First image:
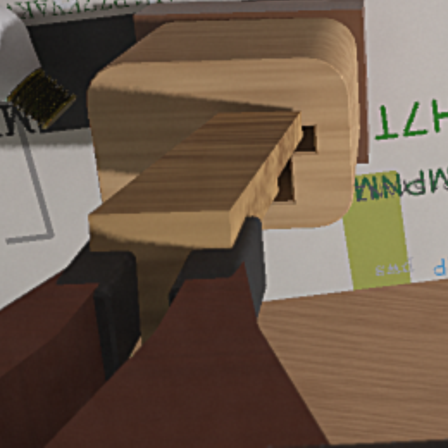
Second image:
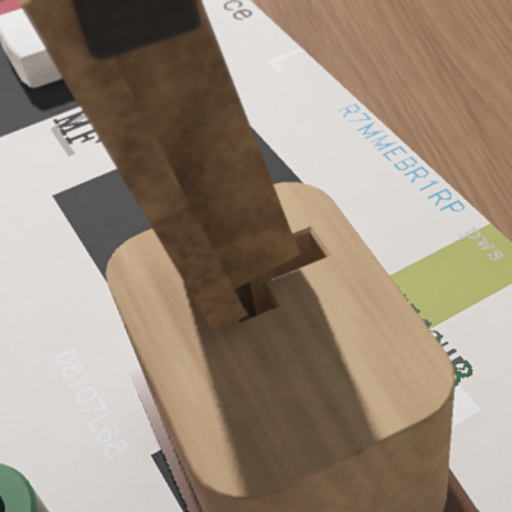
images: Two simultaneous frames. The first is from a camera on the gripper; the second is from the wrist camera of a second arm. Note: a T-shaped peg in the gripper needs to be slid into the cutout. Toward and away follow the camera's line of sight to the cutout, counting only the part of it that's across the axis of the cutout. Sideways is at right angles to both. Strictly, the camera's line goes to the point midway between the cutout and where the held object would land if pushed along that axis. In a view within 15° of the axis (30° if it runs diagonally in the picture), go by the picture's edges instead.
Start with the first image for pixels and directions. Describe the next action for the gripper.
Tilt the T-shaped peg's back end 5° right and 8° away from the camera, pivoting on its tip. Shift the T-shaped peg 4.2 mm right and 4.2 mm away from the camera. Then guide it straight in.
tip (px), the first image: [261, 152]
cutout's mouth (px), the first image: [274, 166]
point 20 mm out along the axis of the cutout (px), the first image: [260, 206]
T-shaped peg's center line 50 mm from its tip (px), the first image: [199, 232]
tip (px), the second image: [243, 267]
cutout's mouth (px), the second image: [268, 261]
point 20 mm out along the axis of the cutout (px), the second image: [254, 181]
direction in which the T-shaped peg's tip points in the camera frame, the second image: [0.16, 0.55, 0.82]
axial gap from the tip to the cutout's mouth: 3.6 mm
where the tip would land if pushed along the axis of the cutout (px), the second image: [245, 280]
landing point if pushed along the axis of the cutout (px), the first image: [264, 146]
